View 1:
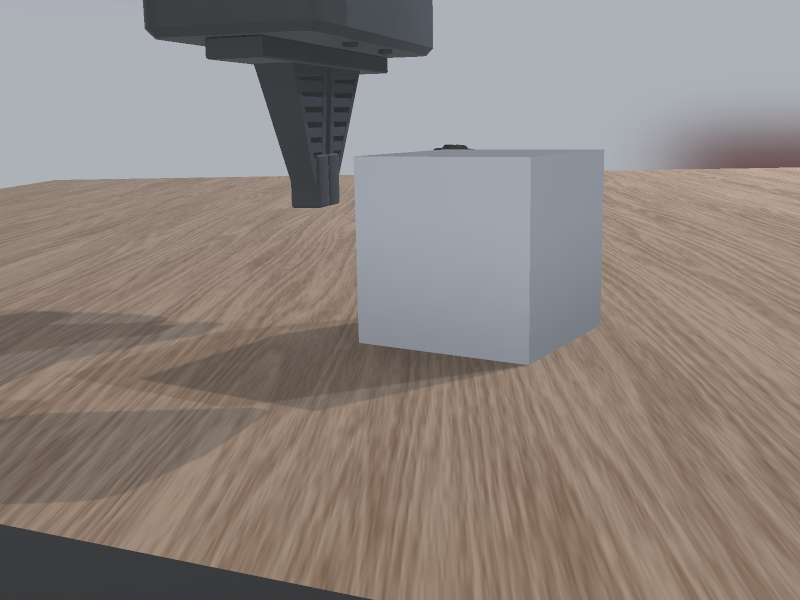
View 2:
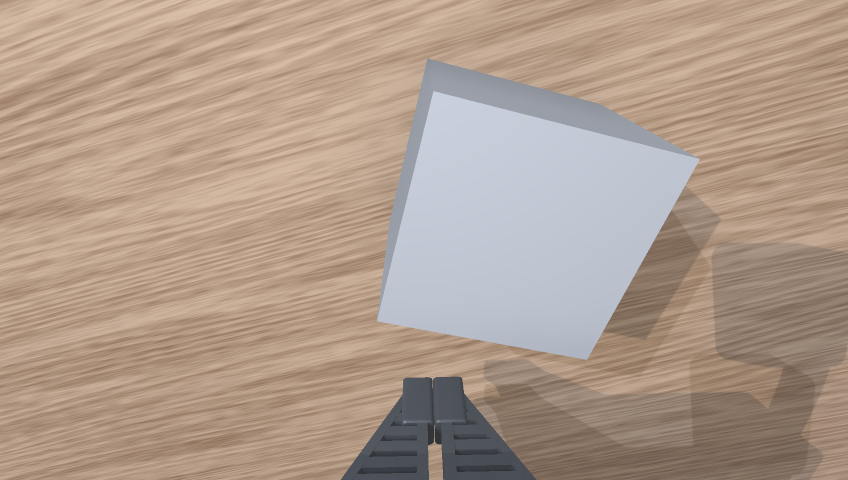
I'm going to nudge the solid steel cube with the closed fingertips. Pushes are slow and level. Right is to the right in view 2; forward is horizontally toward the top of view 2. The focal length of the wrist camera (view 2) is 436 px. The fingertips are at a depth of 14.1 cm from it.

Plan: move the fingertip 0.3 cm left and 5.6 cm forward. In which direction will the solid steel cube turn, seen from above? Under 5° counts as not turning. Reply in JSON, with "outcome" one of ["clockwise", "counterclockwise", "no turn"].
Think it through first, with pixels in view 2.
The push goes from [432, 388] to [421, 233].
In view 2, it goes mostly up.
The center of mass is at [501, 198]. Projected to the push's height, it's at [508, 213].
The push's line passes left of the center of mass.
Pushing up, left of the center of mass, turns it clockwise.
Answer: {"outcome": "clockwise"}
